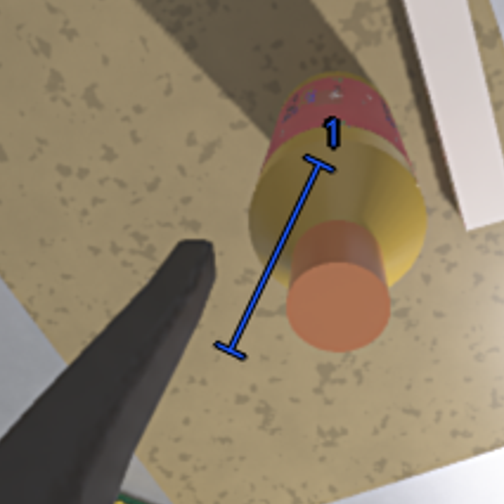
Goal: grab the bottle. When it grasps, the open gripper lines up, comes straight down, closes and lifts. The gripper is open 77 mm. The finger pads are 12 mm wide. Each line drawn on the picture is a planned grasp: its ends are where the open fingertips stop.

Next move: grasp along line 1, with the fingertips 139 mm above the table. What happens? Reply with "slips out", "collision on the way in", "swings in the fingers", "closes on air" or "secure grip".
slips out
